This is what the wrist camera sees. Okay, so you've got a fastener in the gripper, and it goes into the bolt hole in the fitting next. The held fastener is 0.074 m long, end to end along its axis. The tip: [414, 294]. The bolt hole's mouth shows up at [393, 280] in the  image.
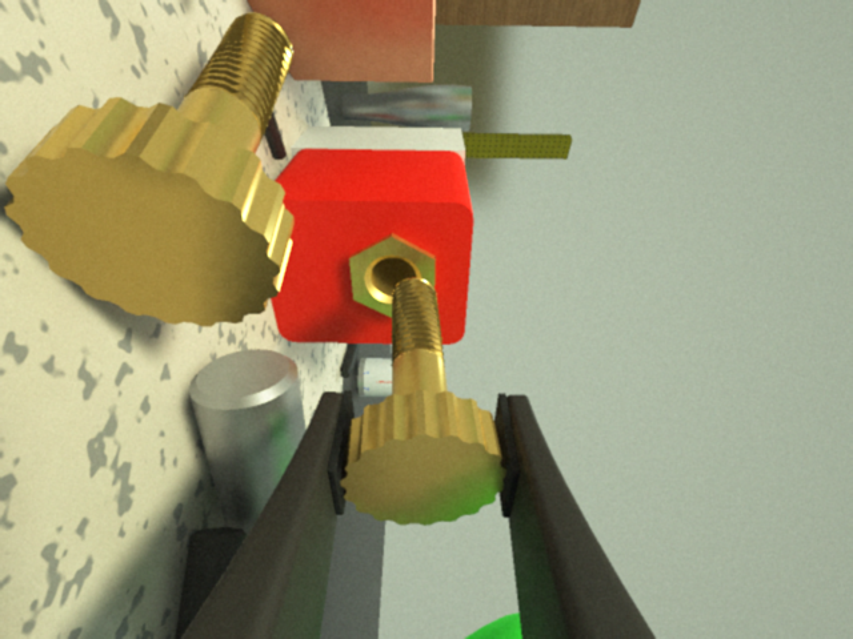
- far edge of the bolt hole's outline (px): [391, 299]
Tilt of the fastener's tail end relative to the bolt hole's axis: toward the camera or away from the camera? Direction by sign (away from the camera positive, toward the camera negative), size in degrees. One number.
+2
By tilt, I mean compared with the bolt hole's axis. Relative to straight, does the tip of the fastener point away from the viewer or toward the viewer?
toward
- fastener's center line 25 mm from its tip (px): [416, 342]
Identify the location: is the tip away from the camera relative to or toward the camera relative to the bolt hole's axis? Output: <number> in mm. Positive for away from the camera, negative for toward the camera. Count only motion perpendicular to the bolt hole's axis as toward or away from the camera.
-2
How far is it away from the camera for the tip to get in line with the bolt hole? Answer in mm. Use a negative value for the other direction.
+2
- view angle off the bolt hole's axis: 32°
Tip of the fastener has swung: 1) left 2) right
1
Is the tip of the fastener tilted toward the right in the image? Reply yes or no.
no
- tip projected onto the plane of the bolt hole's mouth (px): [415, 278]
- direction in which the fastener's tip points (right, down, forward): [-0.05, -0.63, 0.77]
